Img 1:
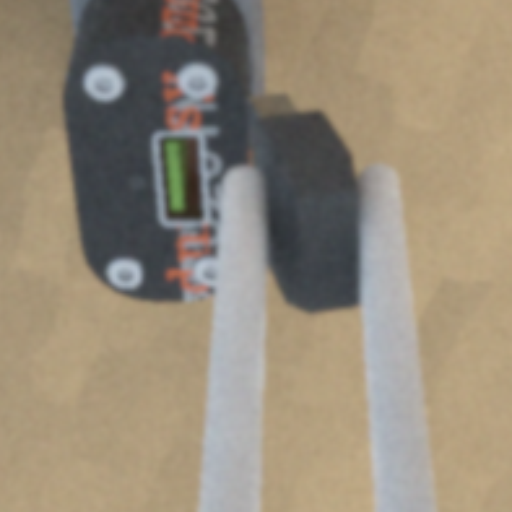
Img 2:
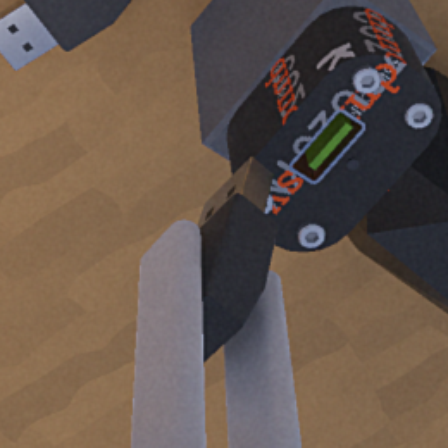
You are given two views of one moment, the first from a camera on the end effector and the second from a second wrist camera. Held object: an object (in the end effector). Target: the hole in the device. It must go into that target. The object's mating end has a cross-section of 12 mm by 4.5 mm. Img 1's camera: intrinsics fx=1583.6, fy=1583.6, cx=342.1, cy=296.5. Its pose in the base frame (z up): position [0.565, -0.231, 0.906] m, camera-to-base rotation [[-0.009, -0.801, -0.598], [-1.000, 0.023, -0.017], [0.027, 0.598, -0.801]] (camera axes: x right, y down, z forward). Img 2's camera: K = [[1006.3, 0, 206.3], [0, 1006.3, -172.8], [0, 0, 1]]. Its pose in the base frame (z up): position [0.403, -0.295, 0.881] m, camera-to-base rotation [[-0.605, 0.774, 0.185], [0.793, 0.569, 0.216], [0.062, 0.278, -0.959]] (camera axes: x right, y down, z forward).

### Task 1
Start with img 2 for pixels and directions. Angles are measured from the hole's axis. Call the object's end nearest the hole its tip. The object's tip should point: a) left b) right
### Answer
a
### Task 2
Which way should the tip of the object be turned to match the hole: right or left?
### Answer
Left
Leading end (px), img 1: [270, 143]
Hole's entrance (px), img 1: [181, 179]
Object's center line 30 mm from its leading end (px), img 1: [330, 252]
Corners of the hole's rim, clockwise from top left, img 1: [157, 135], [199, 134], [205, 221], [164, 222]
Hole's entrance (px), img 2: [327, 146]
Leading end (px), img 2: [239, 188]
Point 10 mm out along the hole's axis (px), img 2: [338, 185]
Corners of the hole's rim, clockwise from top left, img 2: [339, 110], [364, 126], [314, 182], [290, 166]
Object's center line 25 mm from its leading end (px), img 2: [204, 307]
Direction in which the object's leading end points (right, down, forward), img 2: [0.21, -0.27, 0.94]
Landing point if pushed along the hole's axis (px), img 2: [234, 156]
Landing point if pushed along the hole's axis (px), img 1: [270, 106]
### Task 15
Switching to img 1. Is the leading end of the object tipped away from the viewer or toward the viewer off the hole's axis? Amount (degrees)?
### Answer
Away, 11 deg
